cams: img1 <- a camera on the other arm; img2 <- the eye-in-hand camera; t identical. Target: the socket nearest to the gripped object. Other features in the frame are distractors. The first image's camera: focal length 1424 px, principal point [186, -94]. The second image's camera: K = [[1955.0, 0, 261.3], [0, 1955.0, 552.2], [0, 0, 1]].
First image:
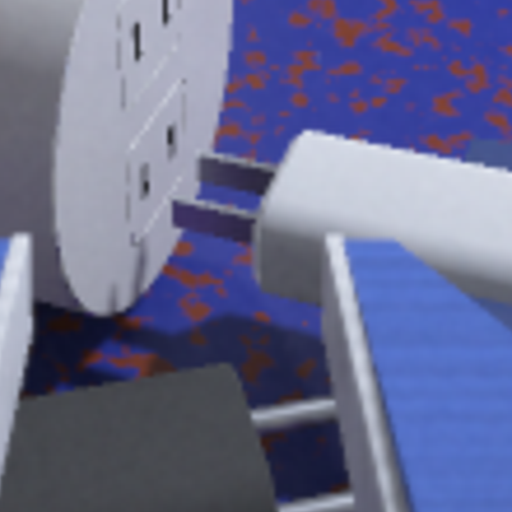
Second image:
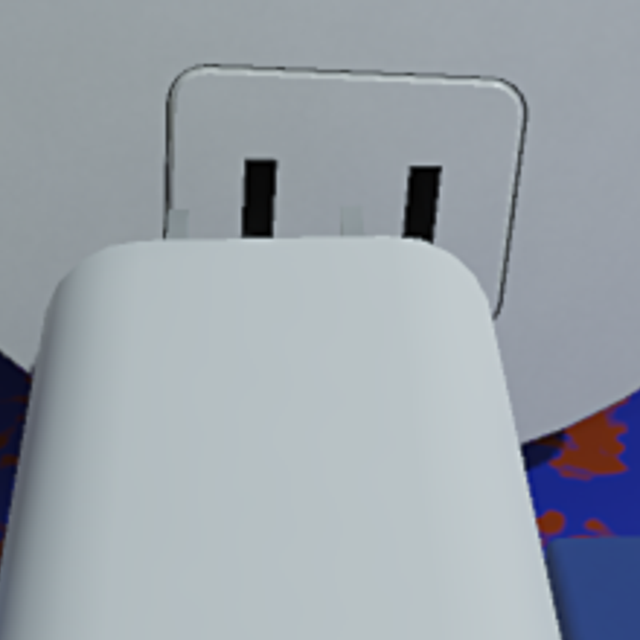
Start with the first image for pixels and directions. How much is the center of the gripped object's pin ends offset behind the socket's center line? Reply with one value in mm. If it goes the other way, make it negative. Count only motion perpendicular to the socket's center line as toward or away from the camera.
-4.8
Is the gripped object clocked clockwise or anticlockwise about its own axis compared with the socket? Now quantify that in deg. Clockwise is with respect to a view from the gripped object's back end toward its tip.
Anticlockwise, 4 deg
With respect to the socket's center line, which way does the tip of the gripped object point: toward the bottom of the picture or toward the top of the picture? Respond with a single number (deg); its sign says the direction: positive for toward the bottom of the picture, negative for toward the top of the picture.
0
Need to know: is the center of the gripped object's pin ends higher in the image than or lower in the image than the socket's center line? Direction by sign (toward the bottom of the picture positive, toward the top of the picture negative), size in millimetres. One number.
+3.5
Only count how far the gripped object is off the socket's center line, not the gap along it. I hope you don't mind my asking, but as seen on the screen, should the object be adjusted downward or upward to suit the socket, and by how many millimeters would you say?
Upward, 3.5 mm
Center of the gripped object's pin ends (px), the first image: [185, 187]
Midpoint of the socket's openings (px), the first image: [158, 161]
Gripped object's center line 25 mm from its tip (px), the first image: [318, 217]
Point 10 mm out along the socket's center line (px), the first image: [208, 172]
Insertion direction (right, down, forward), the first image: [-0.93, -0.14, 0.35]
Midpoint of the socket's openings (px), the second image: [340, 206]
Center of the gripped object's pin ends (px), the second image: [265, 244]
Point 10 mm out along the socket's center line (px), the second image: [345, 264]
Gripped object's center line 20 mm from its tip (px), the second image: [268, 379]
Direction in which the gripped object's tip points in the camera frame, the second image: [-0.01, -0.58, 0.82]
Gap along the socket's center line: 7.8 mm
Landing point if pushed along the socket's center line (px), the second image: [264, 199]
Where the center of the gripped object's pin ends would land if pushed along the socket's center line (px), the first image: [145, 178]
